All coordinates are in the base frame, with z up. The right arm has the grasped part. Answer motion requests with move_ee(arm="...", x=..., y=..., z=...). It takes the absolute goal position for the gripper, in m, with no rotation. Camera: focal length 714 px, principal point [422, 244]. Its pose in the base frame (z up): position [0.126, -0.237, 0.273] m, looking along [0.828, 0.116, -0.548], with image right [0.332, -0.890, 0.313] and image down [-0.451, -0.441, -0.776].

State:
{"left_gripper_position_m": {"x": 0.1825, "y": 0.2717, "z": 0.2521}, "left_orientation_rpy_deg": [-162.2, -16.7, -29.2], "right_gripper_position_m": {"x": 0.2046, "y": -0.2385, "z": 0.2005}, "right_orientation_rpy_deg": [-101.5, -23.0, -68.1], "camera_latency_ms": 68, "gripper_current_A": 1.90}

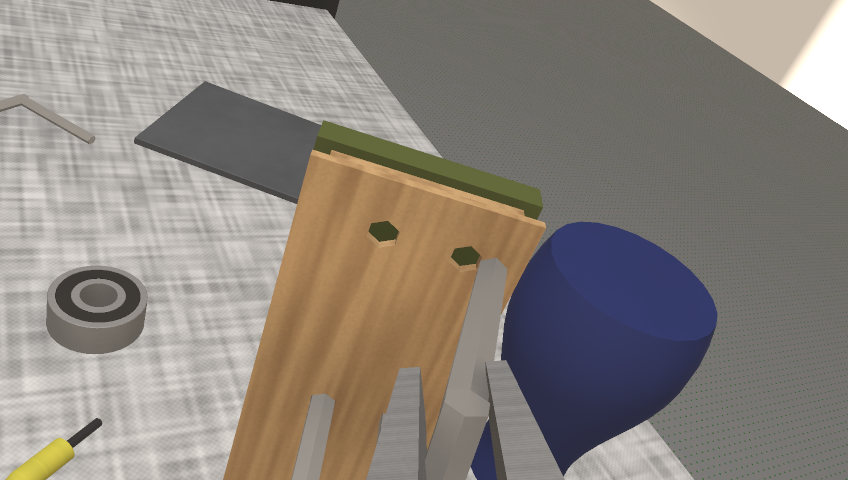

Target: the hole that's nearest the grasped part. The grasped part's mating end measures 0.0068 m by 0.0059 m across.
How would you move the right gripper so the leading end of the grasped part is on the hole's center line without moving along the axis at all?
move_ee(arm="right", x=0.2030, y=-0.2333, z=0.1994)
